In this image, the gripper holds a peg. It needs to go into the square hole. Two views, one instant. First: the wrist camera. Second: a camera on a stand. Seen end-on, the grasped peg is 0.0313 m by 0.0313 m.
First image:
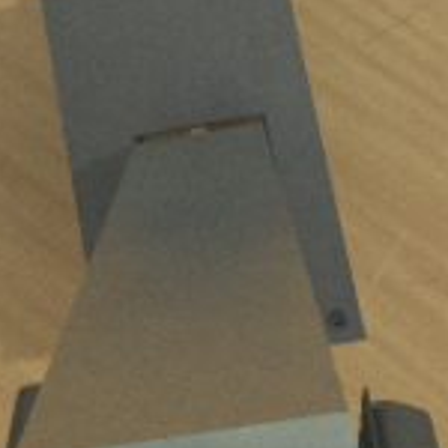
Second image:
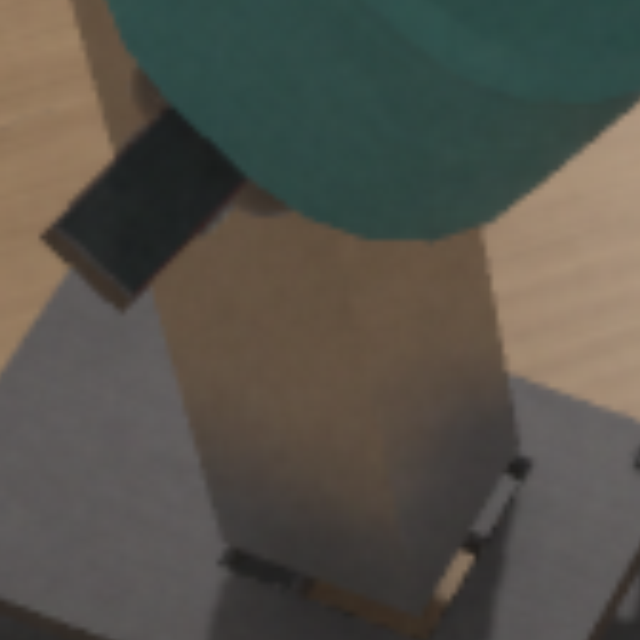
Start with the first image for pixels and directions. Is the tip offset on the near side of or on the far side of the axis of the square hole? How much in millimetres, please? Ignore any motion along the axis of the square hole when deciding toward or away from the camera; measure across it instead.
0 mm

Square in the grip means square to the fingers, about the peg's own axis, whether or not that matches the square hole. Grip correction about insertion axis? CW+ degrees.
+11°

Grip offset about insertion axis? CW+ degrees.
-11°

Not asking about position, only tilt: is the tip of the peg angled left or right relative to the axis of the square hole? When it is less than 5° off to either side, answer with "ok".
ok

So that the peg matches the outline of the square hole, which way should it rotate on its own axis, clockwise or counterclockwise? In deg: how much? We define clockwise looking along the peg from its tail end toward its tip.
0°

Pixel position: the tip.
[211, 201]

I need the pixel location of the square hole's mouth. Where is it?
[211, 195]

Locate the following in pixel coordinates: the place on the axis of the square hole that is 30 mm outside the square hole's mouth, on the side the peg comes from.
[211, 237]

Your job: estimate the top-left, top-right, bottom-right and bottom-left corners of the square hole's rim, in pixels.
[135, 139], [261, 117], [290, 253], [160, 275]

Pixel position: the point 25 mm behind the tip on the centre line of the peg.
[211, 236]

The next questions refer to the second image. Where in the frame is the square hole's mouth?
[376, 512]

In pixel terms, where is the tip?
[372, 494]

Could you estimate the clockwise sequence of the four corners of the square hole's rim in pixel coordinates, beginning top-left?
[330, 392], [526, 463], [425, 637], [225, 562]

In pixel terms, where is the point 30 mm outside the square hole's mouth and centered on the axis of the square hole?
[350, 394]

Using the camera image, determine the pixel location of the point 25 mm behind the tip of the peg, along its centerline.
[349, 395]

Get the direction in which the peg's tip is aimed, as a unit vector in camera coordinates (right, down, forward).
[-0.01, 0.53, 0.85]

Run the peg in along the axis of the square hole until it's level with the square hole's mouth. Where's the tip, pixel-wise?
[376, 512]

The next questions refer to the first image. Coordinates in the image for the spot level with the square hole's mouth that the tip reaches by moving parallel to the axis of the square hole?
[211, 195]
